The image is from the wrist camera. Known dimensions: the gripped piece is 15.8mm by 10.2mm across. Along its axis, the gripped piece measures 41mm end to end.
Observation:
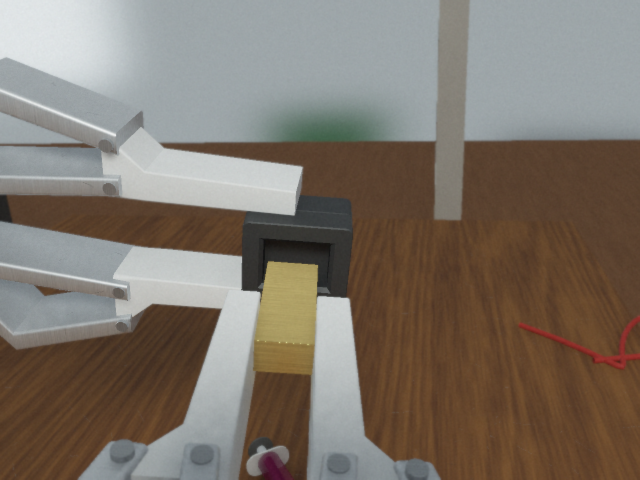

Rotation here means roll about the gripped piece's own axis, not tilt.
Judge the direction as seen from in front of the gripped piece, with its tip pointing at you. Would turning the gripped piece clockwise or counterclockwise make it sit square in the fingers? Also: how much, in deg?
0°

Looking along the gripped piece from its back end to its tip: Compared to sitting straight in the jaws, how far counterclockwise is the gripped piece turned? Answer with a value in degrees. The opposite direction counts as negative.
0
